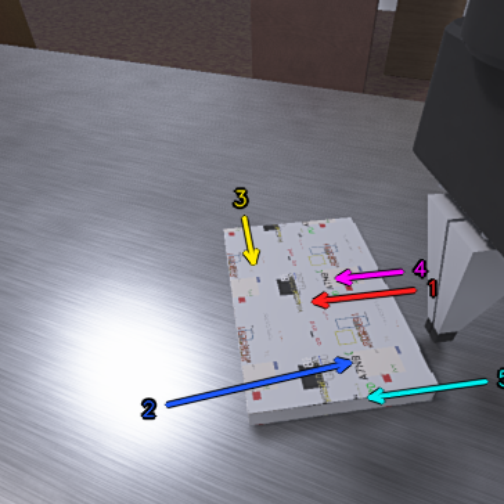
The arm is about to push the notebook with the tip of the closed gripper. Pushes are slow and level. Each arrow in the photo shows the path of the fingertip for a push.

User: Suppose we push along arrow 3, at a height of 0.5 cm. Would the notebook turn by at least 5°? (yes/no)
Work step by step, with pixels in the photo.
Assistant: The push goes from (244, 217) to (253, 262).
In the photo, it goes mostly down.
The center of mass is at (310, 300).
The push's line passes left of the center of mass.
Pushing down, left of the center of mass, turns it counterclockwise.
Answer: yes
